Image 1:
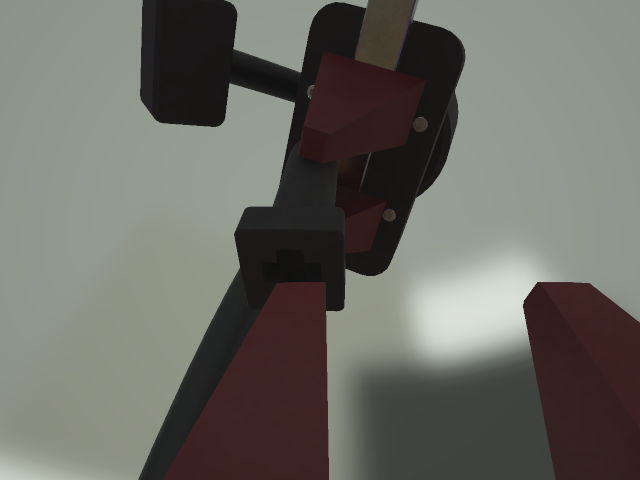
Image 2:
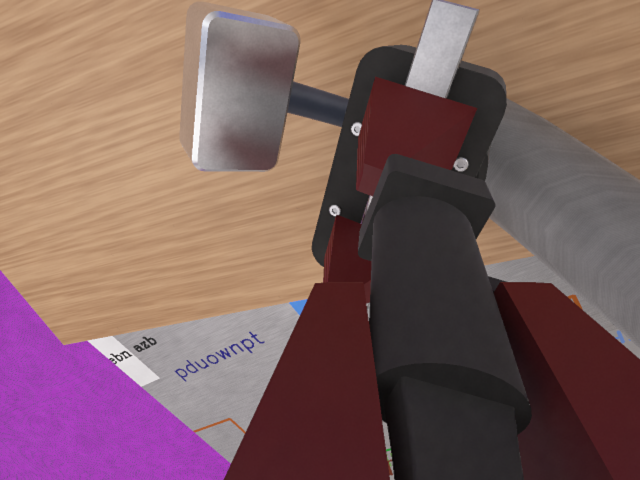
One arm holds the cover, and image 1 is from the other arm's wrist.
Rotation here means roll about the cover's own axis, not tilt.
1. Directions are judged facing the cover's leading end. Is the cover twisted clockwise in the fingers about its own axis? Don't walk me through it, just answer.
no
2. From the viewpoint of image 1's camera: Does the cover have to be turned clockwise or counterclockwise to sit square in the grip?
clockwise
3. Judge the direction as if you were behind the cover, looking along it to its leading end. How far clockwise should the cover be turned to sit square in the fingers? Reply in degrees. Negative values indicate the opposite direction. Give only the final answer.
-15
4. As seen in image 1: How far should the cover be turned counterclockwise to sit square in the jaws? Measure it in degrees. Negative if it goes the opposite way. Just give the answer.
-15
